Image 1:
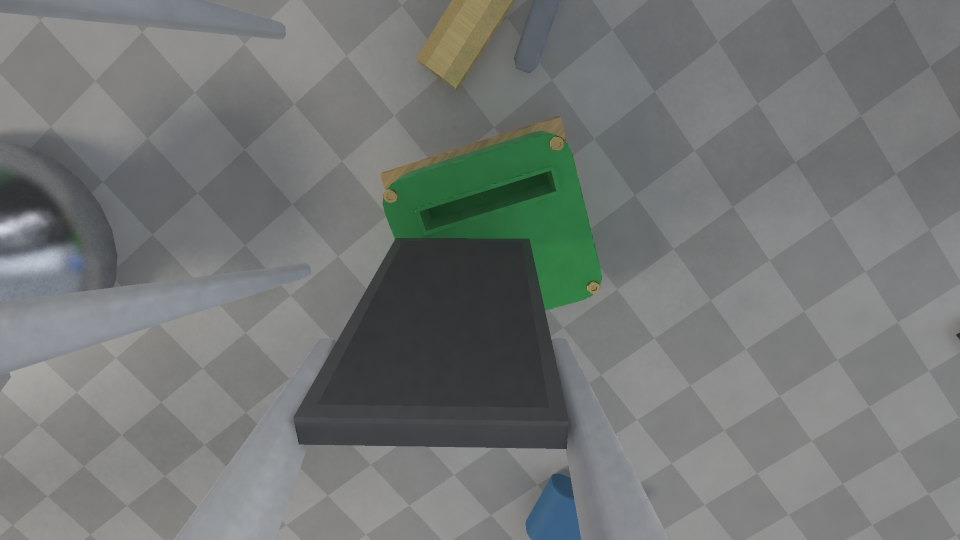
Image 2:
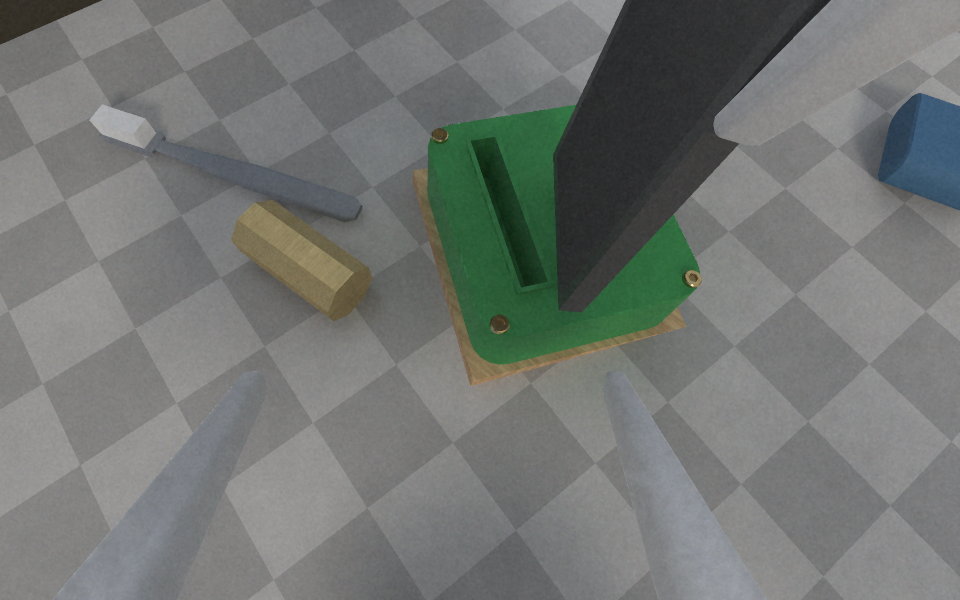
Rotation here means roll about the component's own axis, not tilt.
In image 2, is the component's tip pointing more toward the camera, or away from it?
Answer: away
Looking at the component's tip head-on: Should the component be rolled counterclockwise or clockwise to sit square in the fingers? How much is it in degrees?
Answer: 0°
